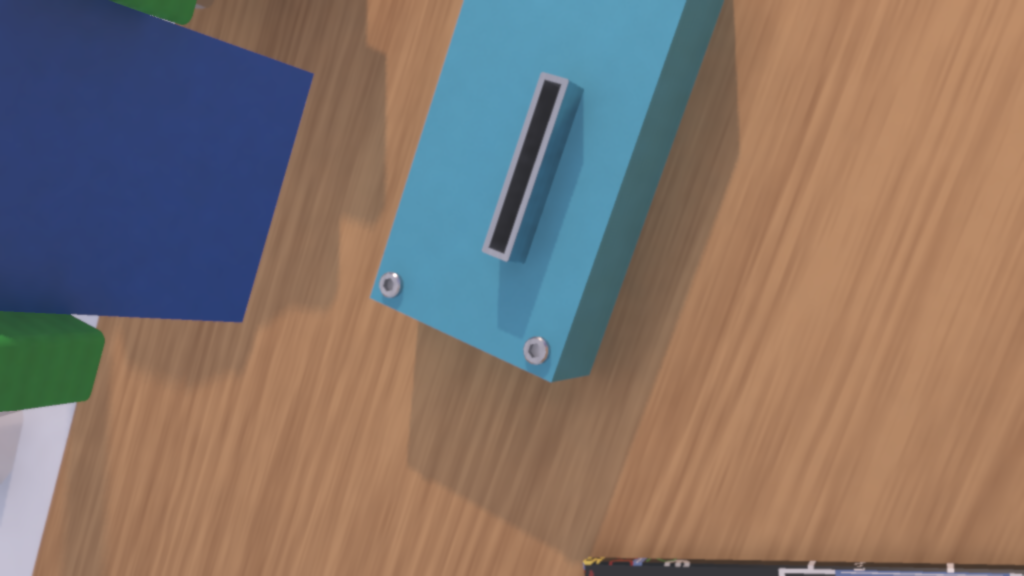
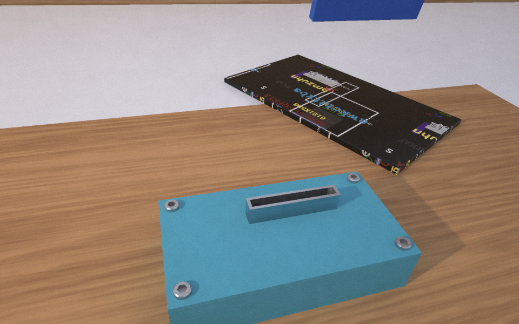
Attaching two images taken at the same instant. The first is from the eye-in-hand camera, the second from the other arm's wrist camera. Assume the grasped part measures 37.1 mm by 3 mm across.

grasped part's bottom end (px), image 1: [272, 198]
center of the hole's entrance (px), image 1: [524, 167]
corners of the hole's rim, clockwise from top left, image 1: [544, 79], [561, 84], [504, 254], [488, 247]
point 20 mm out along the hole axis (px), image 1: [479, 152]
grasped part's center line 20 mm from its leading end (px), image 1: [141, 172]
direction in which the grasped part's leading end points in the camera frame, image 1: [0.58, 0.07, 0.81]
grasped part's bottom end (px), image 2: [364, 18]
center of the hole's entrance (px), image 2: [294, 196]
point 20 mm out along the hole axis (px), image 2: [300, 159]
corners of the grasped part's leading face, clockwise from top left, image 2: [308, 17], [411, 15], [416, 19], [312, 22]
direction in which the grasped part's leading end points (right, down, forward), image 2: [-0.10, 0.69, 0.72]
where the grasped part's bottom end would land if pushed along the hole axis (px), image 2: [325, 189]
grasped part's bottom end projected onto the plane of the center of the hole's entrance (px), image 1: [505, 235]

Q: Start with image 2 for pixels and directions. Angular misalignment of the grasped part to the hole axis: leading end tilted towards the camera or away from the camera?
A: away

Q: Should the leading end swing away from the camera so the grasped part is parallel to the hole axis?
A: no

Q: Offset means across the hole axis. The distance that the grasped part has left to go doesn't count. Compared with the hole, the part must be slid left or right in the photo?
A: Left

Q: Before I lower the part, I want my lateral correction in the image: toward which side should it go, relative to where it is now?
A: The left.

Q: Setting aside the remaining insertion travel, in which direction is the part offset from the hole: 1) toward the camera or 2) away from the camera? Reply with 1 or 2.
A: 2

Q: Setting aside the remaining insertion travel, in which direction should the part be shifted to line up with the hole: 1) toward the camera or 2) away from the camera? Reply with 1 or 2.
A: 1

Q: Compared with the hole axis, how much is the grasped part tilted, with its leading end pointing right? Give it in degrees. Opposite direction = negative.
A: -5

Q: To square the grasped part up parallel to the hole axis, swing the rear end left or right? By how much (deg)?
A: 5° left
